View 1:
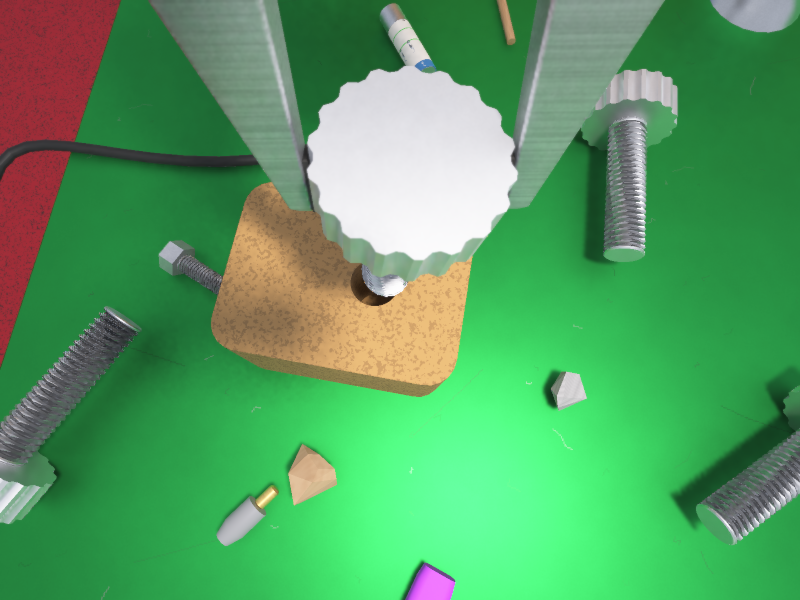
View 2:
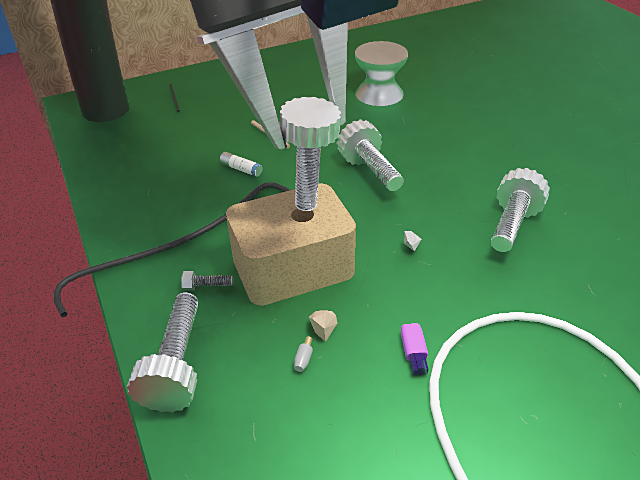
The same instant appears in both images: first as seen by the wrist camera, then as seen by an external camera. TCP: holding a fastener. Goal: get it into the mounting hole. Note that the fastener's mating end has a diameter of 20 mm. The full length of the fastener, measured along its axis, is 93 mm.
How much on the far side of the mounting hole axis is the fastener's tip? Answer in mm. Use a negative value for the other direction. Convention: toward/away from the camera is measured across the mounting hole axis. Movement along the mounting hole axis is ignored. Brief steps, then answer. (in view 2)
View 2: bottom at [305, 204], mounting hole at [302, 214]
View 1: bottom at [386, 273], mounting hole at [374, 282]
Let g be the gap along the axis, d the offset away from view 2's camera, and s the offset to the right in view 2
s ≈ 3.4 mm
In view 2 it looks 8.7 mm out along the axis: 0.77 g + 0.64 d = 8.7
In view 1 it looks 3.5 mm out along the axis: 0.3 g + 0.8 d - 0.52 s = 3.5
Solving: g = 8.5 mm, d = 3.4 mm
Answer: +3.4
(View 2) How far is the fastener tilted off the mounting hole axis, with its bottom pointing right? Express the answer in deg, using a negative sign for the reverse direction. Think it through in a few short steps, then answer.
Bottom at [305, 204]
50 mm back along its center line: [308, 157]
If it were straight, that would be at [303, 157]
The difference has a component of 4.6 px right
At about 1.21 px/mm, that's 4.6 / 1.21 = 3.8 mm
Its top leans asin(3.8 / 50) = 4° that way, so its bottom points left
Answer: -4
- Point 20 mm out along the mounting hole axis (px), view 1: [373, 266]
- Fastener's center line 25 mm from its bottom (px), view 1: [390, 253]
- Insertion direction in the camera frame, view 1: [-0.03, 0.27, 0.96]
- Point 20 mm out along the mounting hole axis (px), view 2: [301, 196]
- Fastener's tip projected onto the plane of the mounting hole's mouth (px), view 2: [306, 212]
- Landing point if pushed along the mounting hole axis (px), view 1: [385, 279]
